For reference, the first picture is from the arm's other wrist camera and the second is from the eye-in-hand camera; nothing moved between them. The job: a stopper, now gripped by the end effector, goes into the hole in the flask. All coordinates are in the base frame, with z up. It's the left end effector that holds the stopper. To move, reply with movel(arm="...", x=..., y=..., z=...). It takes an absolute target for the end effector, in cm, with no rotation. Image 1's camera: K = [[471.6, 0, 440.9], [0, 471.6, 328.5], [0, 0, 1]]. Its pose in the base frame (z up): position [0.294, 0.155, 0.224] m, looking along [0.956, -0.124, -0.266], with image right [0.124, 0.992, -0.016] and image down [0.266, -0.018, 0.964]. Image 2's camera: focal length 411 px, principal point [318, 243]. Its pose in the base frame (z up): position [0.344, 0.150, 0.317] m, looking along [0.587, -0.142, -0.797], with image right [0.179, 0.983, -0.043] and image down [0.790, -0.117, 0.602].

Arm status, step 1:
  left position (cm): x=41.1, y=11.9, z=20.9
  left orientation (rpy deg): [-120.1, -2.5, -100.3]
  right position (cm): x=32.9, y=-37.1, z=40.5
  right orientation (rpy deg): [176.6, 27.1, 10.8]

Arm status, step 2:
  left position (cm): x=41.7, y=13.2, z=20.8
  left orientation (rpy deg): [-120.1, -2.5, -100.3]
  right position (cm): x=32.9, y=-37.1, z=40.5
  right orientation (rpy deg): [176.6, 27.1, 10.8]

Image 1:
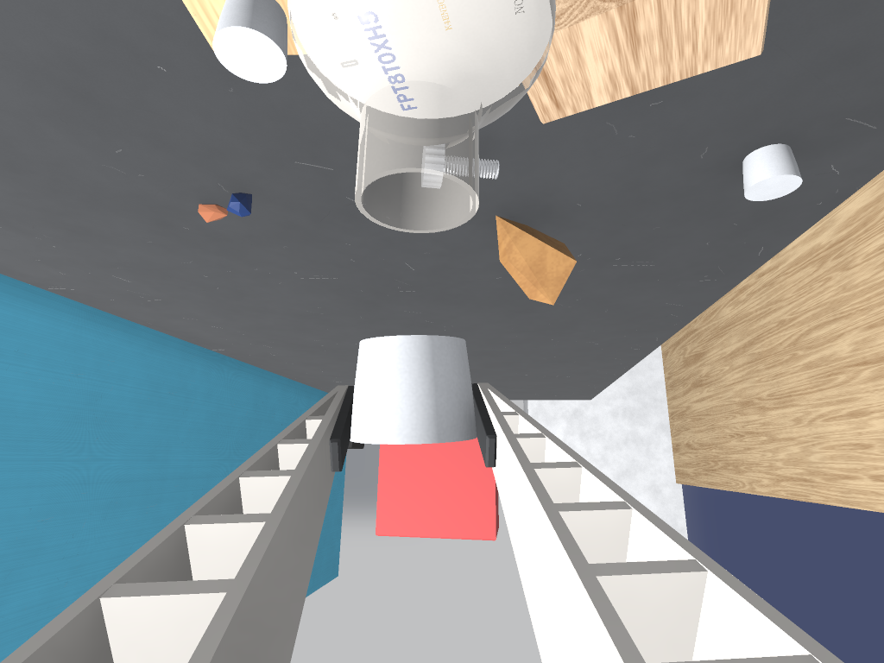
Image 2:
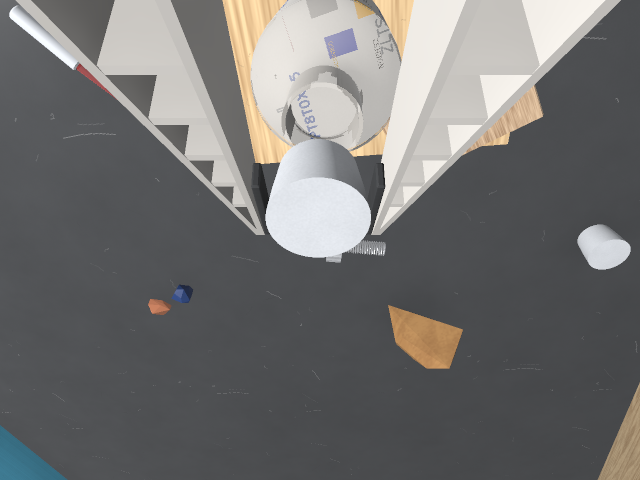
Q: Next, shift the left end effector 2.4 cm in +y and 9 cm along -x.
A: movel(arm="left", x=32.7, y=15.6, z=20.8)
